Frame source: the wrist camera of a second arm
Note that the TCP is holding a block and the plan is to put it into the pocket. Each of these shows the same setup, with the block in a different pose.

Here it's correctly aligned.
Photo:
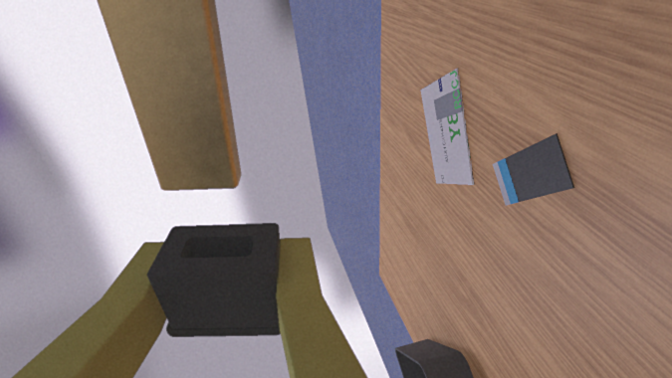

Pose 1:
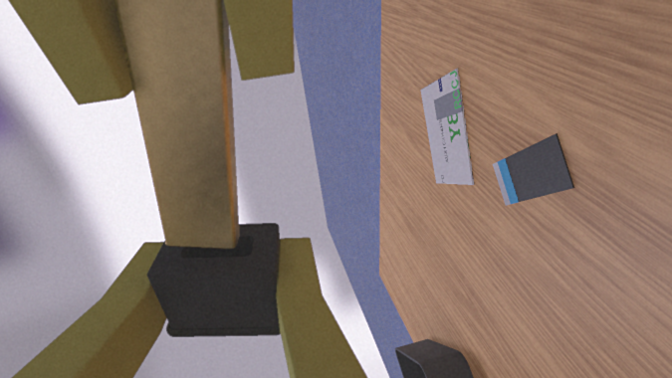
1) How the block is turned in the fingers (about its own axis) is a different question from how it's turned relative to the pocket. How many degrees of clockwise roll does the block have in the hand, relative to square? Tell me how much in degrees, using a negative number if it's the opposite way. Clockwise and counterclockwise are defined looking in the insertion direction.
-0.9
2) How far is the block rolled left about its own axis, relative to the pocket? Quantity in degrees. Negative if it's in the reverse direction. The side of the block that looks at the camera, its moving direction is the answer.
0.0
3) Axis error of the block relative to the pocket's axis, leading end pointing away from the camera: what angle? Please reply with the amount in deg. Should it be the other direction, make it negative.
-3.0
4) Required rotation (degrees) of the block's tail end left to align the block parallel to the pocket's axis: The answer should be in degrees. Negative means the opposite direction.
6.6
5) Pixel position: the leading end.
(204, 240)
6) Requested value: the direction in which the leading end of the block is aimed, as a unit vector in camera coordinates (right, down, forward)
[-0.05, 0.83, 0.56]

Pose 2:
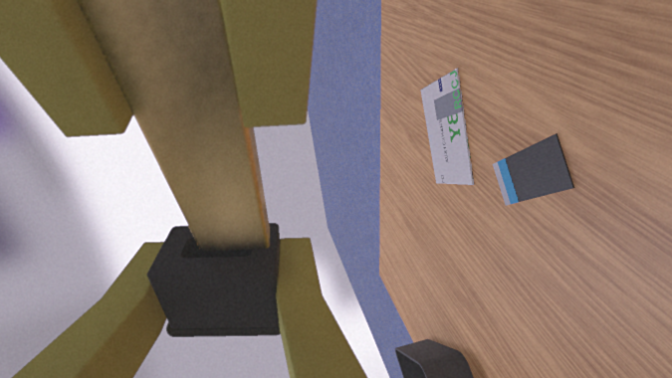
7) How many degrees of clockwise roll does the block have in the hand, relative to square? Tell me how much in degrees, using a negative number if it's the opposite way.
0.0
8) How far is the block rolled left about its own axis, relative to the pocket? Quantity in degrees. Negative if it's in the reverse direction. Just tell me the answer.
-0.9
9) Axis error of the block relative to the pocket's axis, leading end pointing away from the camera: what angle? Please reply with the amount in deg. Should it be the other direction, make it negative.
15.1
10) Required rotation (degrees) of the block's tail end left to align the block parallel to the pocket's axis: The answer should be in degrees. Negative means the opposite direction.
-4.7
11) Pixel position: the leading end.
(235, 239)
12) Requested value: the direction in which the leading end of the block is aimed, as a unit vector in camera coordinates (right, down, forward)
[0.05, 0.57, 0.82]

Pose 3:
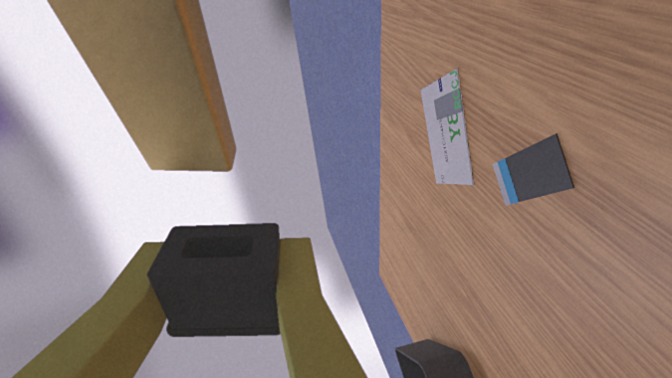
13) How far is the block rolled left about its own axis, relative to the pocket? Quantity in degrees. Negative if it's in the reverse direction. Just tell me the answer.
4.4
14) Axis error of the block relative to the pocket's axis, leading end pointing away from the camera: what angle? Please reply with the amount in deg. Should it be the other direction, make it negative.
20.7
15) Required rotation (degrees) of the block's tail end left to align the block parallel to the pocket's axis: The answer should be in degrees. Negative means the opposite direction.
-7.1
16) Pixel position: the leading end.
(194, 159)
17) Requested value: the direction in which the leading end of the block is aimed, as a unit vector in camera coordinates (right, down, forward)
[0.05, 0.48, 0.87]

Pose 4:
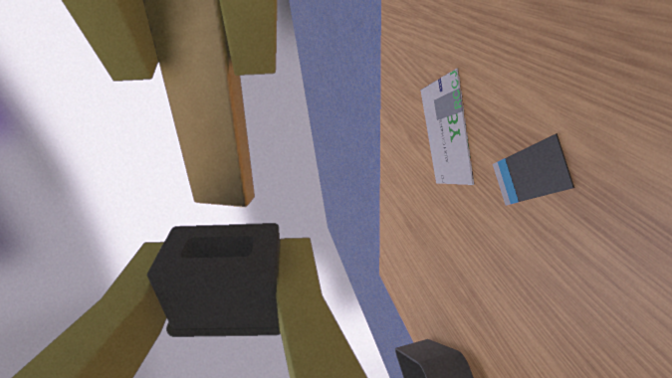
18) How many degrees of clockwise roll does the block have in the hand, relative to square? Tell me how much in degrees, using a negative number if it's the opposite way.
13.9
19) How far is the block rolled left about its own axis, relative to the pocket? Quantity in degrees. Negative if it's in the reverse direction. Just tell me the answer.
13.9
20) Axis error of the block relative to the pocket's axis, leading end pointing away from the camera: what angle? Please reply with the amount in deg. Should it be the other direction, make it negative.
-2.9
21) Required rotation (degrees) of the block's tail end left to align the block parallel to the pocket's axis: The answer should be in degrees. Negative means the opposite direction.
0.8
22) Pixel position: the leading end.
(224, 200)
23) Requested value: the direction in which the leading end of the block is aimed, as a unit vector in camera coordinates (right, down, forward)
[0.05, 0.81, 0.59]

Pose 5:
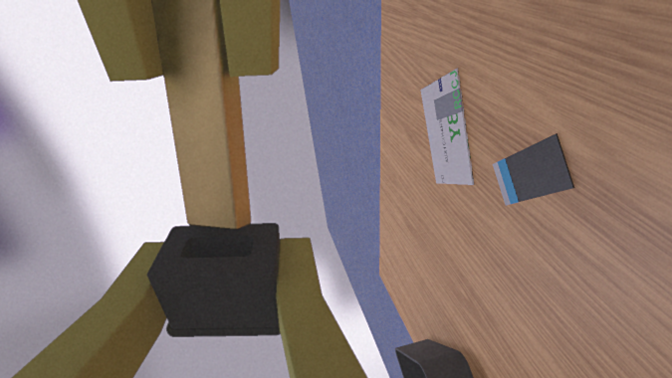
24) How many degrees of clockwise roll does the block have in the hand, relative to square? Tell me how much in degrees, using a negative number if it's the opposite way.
20.8
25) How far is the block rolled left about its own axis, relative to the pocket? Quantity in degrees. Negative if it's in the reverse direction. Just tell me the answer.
24.5
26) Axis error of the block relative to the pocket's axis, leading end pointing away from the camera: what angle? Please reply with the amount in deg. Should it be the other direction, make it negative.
-18.3
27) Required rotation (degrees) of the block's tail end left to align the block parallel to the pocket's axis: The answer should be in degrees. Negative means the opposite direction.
5.6
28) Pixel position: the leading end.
(219, 224)
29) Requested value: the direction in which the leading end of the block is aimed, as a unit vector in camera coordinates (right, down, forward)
[0.04, 0.94, 0.34]

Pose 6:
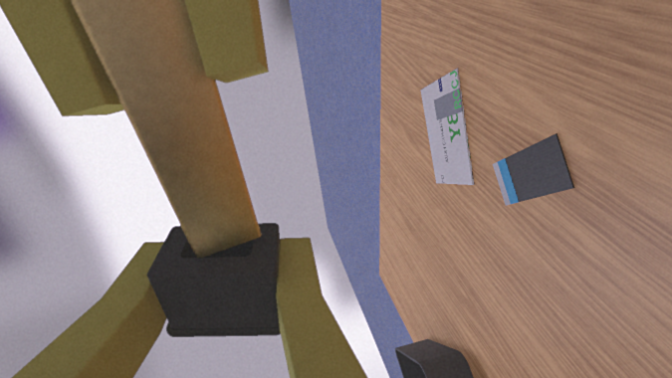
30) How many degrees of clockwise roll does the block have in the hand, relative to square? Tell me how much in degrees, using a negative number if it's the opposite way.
-18.8
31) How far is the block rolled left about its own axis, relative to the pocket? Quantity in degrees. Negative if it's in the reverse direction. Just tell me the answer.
-20.1
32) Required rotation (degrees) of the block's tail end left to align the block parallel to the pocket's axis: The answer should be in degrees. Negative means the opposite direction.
-7.4
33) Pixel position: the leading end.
(227, 241)
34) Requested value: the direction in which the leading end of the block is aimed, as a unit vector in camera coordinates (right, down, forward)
[0.18, 0.76, 0.62]

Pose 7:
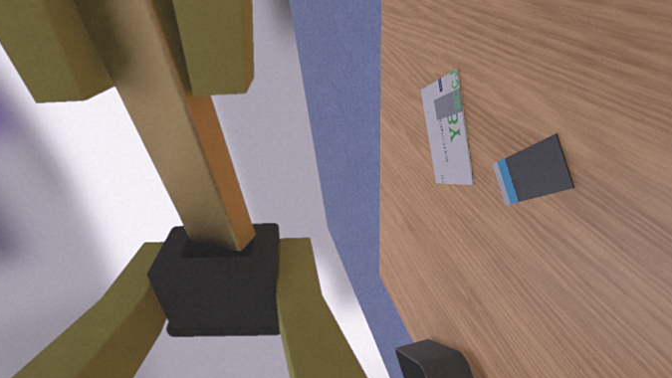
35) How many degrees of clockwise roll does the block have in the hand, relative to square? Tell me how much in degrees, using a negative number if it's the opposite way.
27.3
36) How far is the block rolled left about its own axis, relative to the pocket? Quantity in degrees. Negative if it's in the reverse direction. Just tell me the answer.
27.3
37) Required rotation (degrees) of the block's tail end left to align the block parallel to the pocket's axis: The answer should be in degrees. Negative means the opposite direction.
-7.8
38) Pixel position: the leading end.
(222, 238)
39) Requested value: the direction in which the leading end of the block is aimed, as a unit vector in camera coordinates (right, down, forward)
[0.19, 0.76, 0.63]
